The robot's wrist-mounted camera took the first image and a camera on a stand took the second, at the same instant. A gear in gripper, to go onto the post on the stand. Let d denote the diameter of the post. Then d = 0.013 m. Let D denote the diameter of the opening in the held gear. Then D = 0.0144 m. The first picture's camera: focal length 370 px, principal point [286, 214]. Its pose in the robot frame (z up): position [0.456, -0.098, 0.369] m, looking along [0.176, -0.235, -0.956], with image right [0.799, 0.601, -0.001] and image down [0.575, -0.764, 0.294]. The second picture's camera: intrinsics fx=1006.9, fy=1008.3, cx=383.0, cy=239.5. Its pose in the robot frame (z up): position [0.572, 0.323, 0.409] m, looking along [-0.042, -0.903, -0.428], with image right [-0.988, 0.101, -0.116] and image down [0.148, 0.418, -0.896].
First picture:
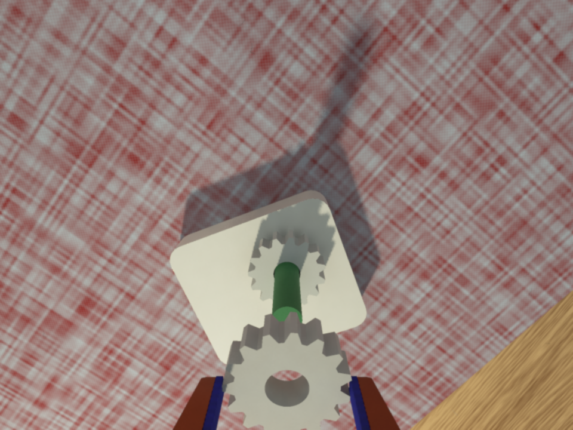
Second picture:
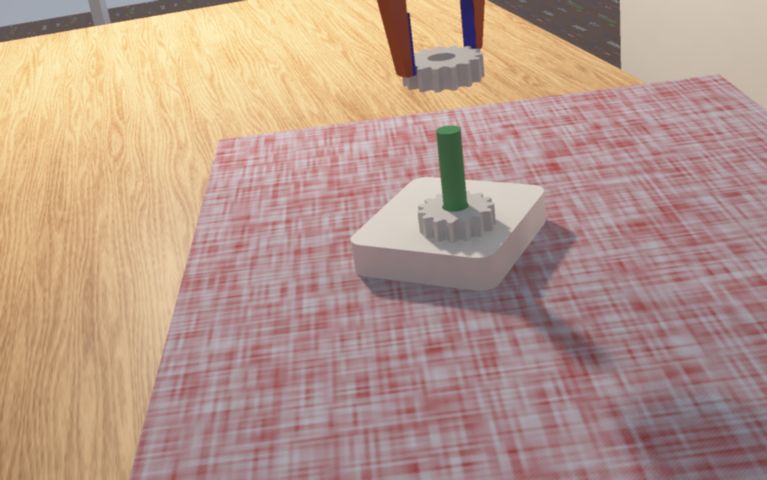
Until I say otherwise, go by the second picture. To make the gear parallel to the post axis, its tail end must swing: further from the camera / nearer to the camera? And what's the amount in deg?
0 degrees
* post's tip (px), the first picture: [286, 320]
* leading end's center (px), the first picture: [287, 363]
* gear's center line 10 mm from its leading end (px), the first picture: [287, 384]
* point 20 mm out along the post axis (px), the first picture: [286, 351]
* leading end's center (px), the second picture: [443, 79]
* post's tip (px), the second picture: [448, 129]
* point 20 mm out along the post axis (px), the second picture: [444, 92]
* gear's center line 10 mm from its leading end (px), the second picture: [441, 60]
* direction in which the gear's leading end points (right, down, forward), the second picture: [0.12, 0.90, 0.43]
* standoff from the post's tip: 26.9 mm
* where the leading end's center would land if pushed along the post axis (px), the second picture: [448, 129]
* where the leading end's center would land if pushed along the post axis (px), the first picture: [287, 320]
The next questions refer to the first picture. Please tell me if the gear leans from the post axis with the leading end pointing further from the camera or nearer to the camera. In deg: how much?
0 degrees
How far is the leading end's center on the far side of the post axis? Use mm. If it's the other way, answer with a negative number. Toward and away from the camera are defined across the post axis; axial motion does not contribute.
0.0
